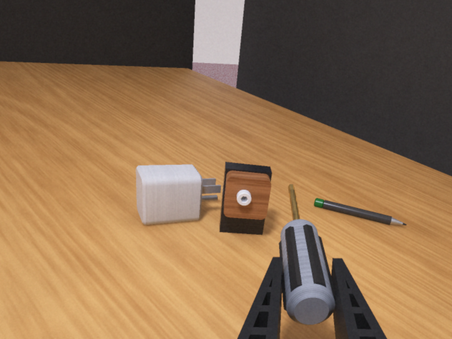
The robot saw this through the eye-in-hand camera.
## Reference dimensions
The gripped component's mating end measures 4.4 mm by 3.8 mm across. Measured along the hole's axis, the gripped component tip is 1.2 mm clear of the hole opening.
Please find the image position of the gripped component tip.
[291, 186]

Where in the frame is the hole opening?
[244, 199]

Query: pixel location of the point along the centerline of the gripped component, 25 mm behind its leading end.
[293, 201]

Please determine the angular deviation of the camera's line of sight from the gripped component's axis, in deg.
23.0 degrees

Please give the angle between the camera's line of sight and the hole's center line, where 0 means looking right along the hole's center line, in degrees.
26.5 degrees

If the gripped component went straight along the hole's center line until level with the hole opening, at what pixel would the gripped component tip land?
[290, 185]

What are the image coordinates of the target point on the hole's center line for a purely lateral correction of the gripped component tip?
[244, 200]

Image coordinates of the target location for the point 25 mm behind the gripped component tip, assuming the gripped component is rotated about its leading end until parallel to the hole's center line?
[297, 203]

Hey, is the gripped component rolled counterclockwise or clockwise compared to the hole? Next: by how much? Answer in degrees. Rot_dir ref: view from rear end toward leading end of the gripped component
Can't tell exactly from this view: probably between 4.0 degrees counterclockwise and 45.0 degrees counterclockwise. A closer look or another angle would help.

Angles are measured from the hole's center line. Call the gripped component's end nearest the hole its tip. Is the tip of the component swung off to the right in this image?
Yes.

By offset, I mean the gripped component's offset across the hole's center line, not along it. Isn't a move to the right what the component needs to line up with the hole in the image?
No

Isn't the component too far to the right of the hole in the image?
Yes

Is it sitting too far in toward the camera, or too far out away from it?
Too far in toward the camera

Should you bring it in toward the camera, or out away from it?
Out away from it

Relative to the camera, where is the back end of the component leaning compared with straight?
Toward the camera
